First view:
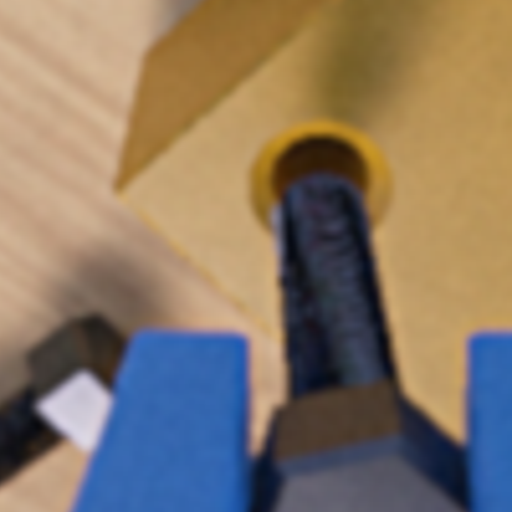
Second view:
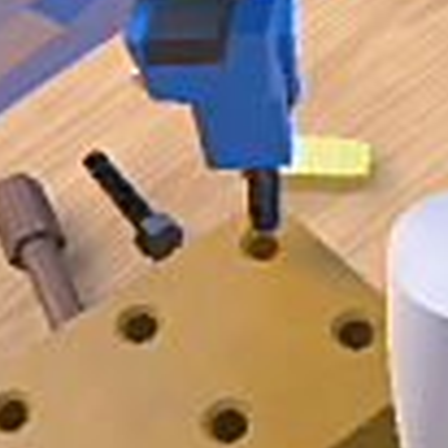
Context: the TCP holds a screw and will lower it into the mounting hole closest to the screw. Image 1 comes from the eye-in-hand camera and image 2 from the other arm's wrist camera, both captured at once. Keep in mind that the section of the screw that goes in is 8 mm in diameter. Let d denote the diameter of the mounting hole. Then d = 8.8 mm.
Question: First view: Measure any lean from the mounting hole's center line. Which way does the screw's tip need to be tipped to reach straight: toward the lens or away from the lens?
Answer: Toward the lens, by 4°.
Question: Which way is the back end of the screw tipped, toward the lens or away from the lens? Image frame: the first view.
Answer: Toward the lens
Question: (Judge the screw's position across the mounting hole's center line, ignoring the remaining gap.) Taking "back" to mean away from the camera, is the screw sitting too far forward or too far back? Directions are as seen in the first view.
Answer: too far forward
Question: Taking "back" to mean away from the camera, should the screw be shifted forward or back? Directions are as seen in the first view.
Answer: back
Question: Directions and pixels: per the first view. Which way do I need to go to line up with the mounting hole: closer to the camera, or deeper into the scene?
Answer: Deeper into the scene.
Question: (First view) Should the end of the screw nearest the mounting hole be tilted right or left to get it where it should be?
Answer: right
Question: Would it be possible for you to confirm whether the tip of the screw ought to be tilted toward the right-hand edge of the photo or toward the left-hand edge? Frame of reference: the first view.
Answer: It ought to be tilted toward the right-hand edge.
